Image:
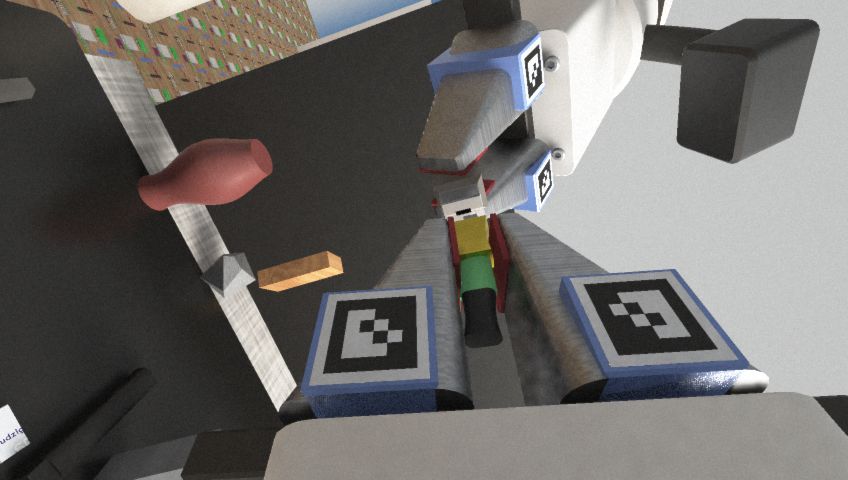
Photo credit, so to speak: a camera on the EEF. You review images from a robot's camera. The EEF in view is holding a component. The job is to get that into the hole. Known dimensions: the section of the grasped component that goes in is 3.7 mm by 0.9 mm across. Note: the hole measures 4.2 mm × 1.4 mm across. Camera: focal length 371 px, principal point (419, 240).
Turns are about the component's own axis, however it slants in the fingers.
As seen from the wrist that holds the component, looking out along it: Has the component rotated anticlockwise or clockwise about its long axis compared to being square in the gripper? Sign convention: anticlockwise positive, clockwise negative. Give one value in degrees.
12.4

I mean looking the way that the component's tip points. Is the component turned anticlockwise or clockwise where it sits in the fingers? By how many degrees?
anticlockwise, 12.4 degrees

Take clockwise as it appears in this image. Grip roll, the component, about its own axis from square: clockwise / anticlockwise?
anticlockwise
